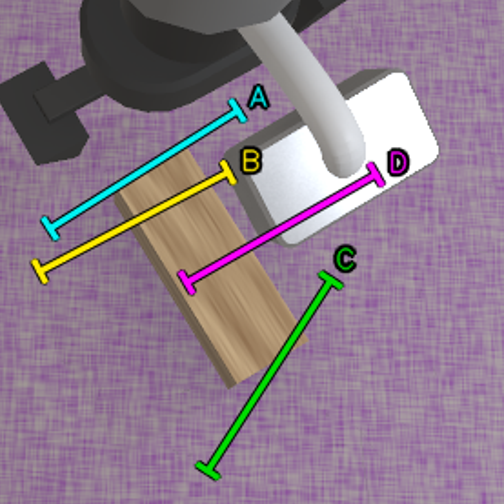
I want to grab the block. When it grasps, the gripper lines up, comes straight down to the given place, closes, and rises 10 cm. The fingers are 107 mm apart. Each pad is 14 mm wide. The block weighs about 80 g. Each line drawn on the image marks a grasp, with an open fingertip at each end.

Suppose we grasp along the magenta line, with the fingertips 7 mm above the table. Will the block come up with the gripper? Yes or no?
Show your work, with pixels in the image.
Open fingertips: (186, 282) and (375, 174)
Way in: a finger hits the block at (182, 260).
Answer: No
